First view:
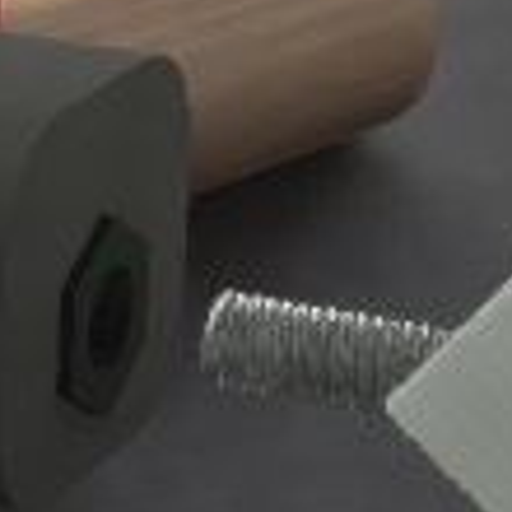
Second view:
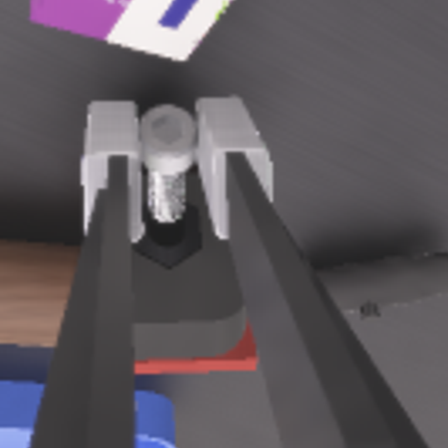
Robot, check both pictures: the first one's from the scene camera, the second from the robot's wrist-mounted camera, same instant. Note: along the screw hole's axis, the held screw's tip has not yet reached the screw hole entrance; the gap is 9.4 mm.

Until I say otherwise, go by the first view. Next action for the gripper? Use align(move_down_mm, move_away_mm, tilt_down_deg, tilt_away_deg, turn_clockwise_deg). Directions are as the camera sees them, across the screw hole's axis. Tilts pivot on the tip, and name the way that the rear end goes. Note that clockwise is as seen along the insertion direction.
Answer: align(0.0, -0.2, 0, 0, 0)
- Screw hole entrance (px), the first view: (111, 318)
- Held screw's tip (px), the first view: (219, 337)
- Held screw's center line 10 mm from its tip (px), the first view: (335, 358)
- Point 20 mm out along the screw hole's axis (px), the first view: (341, 359)
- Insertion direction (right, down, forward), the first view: [-0.87, -0.17, 0.46]
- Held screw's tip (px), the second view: (166, 205)
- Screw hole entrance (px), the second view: (167, 227)
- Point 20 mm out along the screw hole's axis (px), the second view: (168, 180)
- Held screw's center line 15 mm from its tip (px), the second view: (167, 168)
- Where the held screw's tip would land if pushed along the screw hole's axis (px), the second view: (166, 227)
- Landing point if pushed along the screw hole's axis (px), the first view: (112, 318)
